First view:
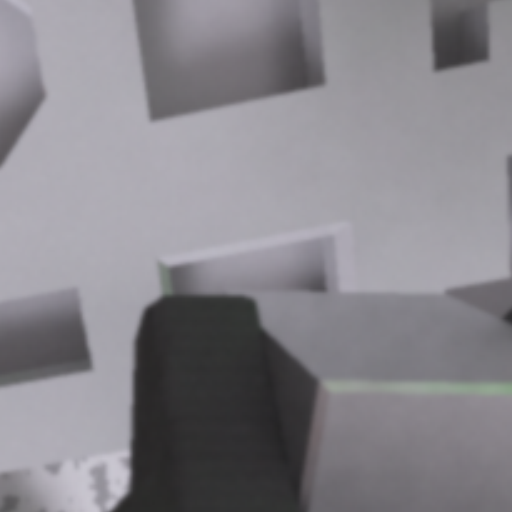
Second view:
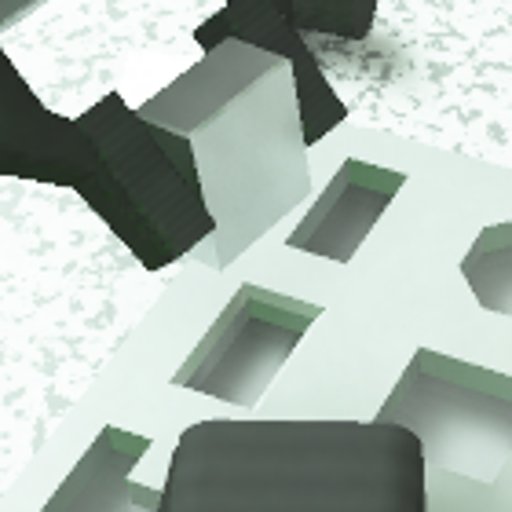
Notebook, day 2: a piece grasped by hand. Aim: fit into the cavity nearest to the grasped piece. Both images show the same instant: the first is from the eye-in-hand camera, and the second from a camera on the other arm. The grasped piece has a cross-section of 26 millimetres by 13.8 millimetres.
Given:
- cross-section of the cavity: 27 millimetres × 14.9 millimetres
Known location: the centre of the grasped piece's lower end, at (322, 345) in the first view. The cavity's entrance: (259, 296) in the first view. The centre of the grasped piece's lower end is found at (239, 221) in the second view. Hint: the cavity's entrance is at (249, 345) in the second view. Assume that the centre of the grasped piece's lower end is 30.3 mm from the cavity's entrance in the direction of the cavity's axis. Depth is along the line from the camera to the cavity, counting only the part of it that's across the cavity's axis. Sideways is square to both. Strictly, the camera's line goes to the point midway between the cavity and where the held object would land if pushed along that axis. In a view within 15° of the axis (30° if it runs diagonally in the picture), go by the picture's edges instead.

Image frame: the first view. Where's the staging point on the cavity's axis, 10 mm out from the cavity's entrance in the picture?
(280, 309)
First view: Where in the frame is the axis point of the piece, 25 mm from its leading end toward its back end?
(436, 438)
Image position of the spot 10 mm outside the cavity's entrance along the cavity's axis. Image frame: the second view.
(244, 308)
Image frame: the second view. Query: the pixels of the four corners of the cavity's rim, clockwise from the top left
(248, 290), (314, 312), (250, 403), (181, 379)
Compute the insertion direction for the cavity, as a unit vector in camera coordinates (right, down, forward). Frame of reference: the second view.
[-0.02, 0.61, 0.79]
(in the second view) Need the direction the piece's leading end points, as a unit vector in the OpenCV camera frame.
[0.06, 0.64, 0.77]
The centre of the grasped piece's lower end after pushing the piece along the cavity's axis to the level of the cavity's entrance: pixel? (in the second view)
(254, 339)
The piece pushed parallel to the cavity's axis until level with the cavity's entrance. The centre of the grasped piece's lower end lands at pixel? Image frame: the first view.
(247, 298)
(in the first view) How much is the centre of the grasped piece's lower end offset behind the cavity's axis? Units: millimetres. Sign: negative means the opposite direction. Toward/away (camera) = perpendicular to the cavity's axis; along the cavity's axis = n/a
-1.4
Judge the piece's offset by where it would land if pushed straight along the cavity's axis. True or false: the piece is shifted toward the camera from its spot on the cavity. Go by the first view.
True
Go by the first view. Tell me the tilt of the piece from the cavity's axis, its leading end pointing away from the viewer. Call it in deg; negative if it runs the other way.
-3
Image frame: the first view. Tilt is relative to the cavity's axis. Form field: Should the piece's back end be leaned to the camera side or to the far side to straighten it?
The back end should be leaned 3° to the camera side.
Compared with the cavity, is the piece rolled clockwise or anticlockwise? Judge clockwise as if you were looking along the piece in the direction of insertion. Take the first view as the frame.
clockwise
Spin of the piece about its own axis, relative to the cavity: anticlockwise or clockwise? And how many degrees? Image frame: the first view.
clockwise, 12°
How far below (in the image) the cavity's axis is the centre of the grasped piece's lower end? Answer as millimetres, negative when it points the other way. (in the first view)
1.2
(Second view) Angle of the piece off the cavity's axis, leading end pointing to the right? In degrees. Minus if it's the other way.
4
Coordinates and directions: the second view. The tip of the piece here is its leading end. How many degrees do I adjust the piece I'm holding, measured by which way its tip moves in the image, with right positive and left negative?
-4°
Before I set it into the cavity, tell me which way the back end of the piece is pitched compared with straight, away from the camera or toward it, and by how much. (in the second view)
Away from the camera by 3°
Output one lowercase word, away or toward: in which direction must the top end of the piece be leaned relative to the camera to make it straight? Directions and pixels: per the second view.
toward
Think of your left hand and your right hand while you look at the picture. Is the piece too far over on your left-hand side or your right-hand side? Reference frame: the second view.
It's too far over on the right-hand side.
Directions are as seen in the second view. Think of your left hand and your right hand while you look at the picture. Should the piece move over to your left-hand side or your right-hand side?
It should move over to the left-hand side.
